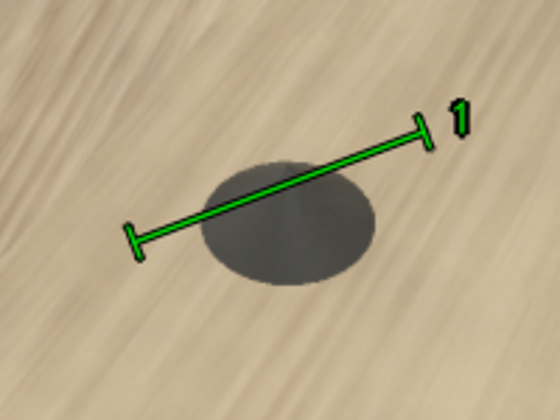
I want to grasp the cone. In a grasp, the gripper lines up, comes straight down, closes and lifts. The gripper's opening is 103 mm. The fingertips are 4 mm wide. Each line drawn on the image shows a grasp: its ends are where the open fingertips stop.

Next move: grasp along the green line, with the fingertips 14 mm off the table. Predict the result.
It slips out of the fingers as they lift.
